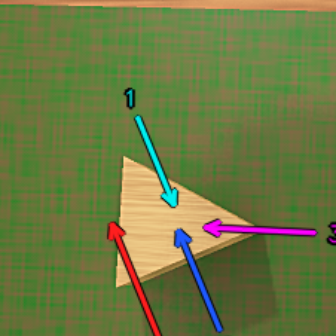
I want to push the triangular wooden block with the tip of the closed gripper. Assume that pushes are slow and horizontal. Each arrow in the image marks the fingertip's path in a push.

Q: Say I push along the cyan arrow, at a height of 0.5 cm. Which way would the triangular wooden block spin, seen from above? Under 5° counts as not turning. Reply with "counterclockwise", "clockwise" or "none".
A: counterclockwise
